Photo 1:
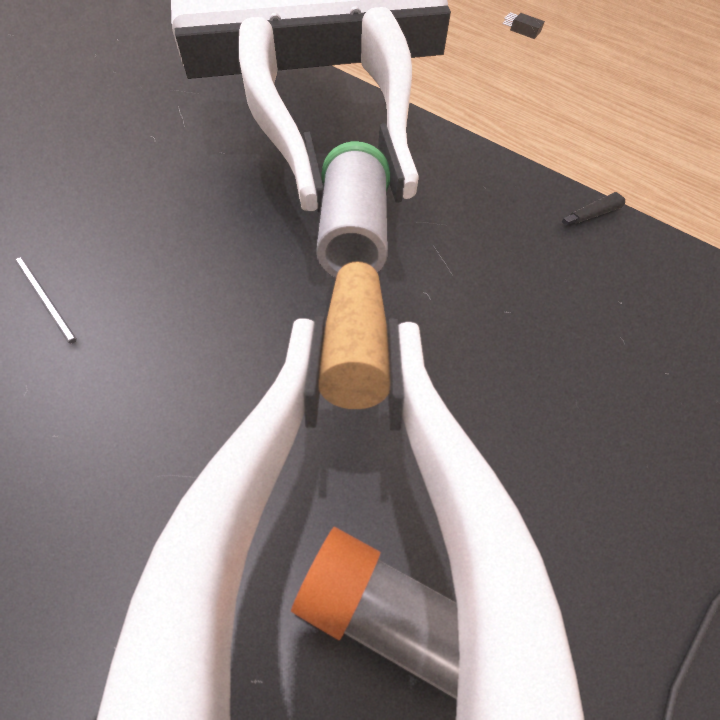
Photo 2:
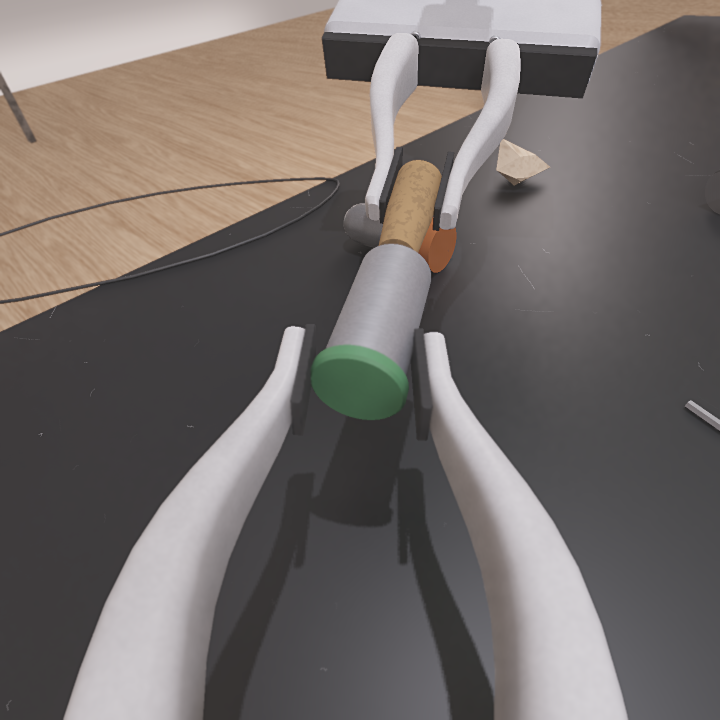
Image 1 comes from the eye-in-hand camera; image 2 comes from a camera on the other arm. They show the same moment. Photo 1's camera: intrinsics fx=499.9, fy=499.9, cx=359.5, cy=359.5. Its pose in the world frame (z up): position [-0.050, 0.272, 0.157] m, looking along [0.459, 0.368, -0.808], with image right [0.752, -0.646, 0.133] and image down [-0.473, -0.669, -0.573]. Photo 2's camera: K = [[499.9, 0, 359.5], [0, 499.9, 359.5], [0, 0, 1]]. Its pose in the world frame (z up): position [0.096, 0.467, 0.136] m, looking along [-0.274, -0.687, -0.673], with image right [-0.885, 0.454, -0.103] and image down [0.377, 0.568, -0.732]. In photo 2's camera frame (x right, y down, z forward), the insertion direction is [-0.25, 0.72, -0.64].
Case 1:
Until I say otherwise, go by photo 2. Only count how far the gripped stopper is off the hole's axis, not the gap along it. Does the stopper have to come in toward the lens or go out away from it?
in
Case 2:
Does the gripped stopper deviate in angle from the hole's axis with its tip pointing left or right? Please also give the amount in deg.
Right, 1.2°
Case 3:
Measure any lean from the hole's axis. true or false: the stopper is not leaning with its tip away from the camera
false
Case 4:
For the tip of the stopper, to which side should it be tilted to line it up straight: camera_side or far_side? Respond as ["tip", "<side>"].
["tip", "camera_side"]
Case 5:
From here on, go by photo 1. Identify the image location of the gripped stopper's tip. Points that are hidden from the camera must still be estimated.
[357, 279]
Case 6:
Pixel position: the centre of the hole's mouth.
[351, 254]
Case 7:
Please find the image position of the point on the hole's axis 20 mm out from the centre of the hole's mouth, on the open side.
[349, 300]
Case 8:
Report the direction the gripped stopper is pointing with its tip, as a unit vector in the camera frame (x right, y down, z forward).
[0.02, -0.72, 0.69]
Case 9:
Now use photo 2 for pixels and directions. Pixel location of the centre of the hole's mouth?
[395, 273]
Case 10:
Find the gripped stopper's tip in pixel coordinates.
[396, 254]
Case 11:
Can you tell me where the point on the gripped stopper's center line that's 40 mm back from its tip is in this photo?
[418, 184]
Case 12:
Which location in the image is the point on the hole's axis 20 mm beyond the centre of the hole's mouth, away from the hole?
[408, 236]
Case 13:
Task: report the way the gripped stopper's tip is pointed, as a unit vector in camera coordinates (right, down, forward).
[-0.25, 0.77, -0.58]
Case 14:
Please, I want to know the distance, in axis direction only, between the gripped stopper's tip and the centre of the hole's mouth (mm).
10 mm
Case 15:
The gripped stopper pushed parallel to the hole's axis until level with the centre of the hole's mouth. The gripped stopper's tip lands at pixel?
[389, 274]
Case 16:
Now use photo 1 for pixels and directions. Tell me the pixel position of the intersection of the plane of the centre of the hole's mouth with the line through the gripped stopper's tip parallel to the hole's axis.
[358, 257]
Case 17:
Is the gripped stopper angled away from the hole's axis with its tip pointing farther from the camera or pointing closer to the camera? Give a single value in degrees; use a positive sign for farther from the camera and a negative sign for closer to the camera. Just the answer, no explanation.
4.3
